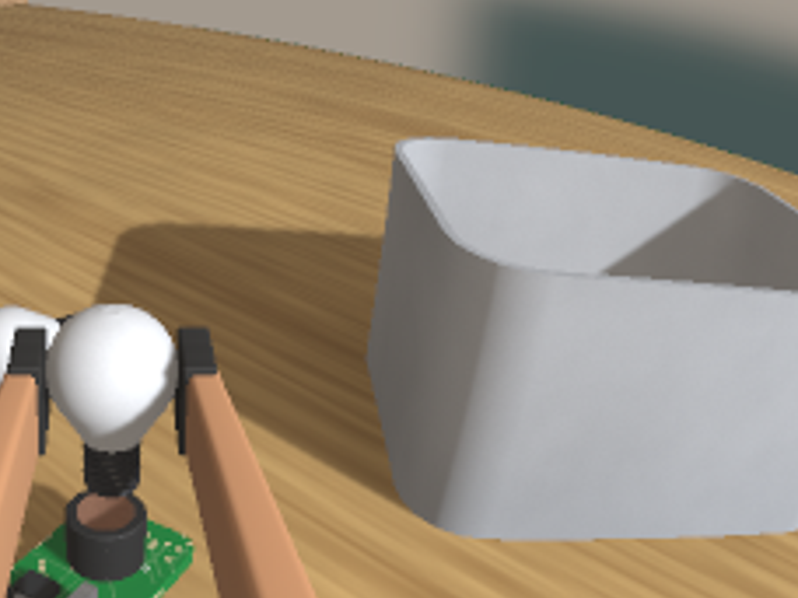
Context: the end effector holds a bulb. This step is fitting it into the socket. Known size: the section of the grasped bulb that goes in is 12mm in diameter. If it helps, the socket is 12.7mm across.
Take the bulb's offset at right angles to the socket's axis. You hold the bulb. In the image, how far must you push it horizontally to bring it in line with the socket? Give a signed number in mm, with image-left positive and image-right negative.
+1.4 mm
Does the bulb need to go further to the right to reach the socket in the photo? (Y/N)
N
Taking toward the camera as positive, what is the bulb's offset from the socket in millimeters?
2.1 mm
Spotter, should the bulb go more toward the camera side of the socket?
No
